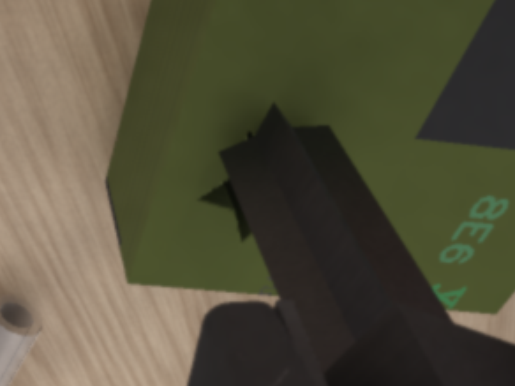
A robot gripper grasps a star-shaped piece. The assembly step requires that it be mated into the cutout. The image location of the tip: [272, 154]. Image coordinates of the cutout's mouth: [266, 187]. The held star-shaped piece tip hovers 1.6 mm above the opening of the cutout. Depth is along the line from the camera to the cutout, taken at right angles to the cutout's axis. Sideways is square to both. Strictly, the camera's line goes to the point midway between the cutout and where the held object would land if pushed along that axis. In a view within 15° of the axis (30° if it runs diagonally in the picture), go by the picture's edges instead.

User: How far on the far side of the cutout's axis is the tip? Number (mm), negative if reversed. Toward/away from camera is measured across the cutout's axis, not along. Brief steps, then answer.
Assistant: Tip at [272, 154], cutout at [266, 187]
Gap along the axis ≈ 1.6 mm
Pushed straight in, it lands at [269, 147]
Its miss has a component of 32.8 px closer to the camera
Scale that way ≈ 6.0 px/mm
Offset = 32.8 / 6.0 = 5.5 mm
Answer: -5.5
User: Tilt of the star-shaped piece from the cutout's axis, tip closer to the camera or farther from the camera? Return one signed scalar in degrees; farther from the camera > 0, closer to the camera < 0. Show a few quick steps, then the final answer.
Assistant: Tip at [272, 154]
30 mm back along its center line: [347, 302]
If it were straight, that would be at [347, 302]
The difference has a component of 0.0 px farther from the camera
At about 6.47 px/mm, that's 0.0 / 6.47 = 0.0 mm
Its tail end leans asin(0.0 / 30) = 0° that way
Answer: 0
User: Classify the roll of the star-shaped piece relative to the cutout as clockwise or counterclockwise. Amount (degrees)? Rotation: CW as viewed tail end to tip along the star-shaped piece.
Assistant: 14° clockwise
